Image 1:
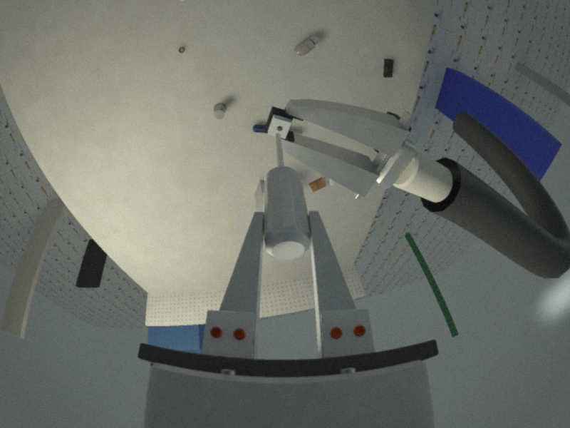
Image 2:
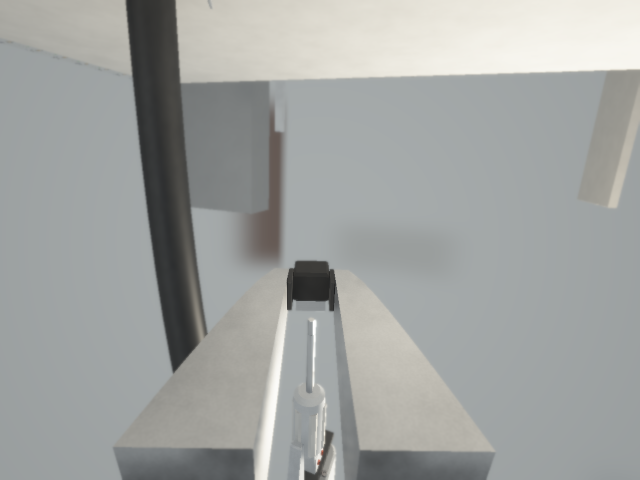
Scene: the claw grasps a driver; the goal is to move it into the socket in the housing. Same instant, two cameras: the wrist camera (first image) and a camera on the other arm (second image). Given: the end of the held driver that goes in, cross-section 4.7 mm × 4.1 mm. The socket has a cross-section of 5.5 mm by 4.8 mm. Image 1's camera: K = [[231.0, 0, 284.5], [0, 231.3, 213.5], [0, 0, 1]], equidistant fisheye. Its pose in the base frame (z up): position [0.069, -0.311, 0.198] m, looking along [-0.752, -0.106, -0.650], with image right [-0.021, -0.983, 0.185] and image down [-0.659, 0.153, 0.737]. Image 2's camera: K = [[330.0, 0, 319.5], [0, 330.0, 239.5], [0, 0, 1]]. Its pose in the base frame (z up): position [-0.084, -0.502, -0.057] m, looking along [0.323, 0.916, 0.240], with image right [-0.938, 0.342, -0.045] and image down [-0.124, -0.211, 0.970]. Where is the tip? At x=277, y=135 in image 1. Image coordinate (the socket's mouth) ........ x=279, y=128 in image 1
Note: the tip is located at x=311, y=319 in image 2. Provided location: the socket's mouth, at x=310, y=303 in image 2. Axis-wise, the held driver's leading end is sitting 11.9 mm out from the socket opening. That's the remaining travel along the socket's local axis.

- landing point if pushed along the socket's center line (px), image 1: x=277, y=128
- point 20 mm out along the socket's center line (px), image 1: x=281, y=139
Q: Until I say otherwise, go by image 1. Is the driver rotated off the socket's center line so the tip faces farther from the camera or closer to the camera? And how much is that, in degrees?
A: 0°
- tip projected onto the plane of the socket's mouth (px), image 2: x=312, y=302
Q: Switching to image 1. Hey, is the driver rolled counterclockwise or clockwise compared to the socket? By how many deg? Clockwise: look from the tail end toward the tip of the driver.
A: Hard to tell from this view: somewhere between 0° and 41° counterclockwise. A closer look or another angle would help.
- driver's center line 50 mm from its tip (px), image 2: x=309, y=384
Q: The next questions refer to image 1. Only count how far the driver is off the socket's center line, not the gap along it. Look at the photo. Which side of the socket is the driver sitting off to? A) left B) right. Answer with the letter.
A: A
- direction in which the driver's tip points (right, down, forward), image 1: [-0.07, -0.73, 0.68]
